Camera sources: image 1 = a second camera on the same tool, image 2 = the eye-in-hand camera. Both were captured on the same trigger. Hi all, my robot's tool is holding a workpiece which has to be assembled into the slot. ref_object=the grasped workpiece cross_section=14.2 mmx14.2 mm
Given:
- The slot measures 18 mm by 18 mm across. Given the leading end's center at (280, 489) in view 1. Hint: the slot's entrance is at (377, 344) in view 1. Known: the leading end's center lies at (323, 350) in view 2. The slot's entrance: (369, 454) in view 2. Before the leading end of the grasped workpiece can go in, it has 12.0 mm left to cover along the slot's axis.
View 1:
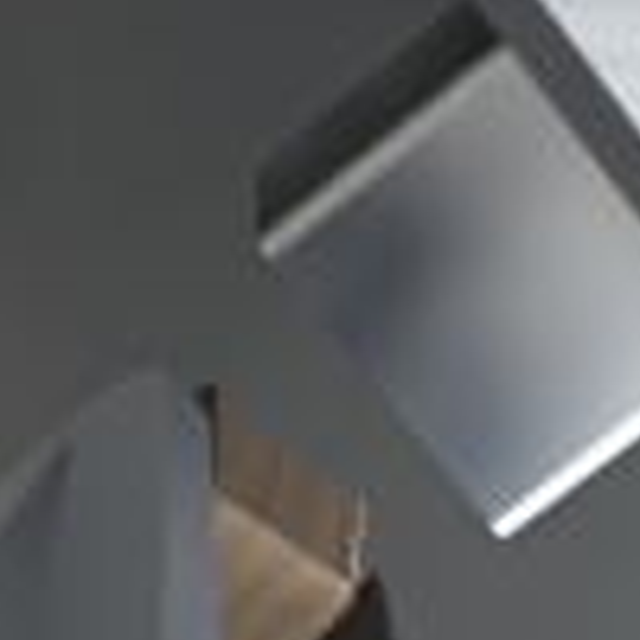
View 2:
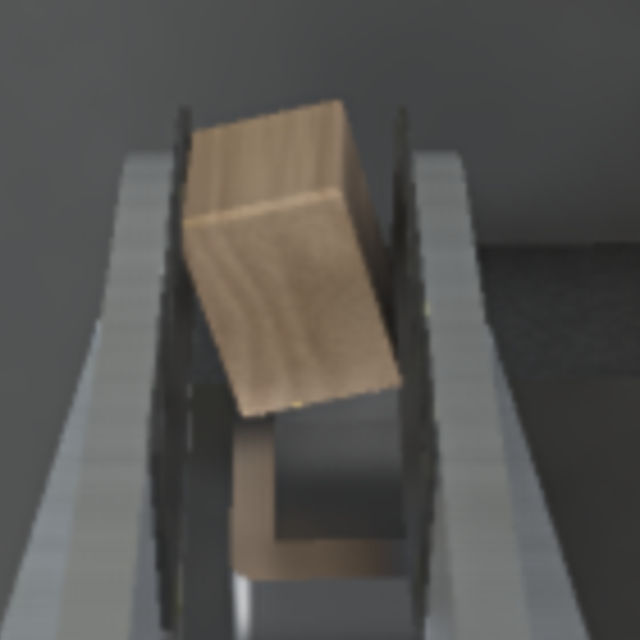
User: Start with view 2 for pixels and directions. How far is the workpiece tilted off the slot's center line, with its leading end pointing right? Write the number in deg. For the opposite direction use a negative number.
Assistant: 16

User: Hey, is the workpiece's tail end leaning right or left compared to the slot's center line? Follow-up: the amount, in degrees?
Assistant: 16° left

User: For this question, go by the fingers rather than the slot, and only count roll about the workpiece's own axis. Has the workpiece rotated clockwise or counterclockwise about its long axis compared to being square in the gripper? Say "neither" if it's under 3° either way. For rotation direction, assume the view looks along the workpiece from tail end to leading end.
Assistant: neither

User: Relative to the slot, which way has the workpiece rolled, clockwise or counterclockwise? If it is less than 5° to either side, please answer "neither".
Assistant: neither

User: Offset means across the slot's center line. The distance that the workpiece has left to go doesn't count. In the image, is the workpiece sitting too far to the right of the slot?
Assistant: No

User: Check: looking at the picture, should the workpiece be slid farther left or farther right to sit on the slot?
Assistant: Farther right

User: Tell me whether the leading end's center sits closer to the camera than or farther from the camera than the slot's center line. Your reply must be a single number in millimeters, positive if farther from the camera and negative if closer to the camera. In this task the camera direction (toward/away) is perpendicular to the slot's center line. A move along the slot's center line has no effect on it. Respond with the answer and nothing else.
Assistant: 1.7

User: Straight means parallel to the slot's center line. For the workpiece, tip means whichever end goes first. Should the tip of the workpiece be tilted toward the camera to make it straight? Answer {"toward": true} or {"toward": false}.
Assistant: {"toward": false}

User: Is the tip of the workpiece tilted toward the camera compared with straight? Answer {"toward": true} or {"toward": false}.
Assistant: {"toward": true}
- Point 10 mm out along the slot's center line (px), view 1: (263, 434)
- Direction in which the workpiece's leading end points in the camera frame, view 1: [0.58, -0.69, -0.43]
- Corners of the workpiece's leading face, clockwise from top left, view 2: (257, 317), (391, 289), (396, 386), (251, 415)
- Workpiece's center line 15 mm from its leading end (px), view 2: (279, 217)
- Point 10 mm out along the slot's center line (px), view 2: (372, 382)
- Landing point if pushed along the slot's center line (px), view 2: (322, 436)
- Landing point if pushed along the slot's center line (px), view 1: (415, 384)

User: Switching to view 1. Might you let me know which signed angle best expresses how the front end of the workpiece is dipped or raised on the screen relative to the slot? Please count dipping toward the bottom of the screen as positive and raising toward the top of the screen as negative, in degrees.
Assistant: -12°

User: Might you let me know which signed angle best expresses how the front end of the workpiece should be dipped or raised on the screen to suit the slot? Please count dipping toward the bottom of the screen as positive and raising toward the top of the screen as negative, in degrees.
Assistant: +12°
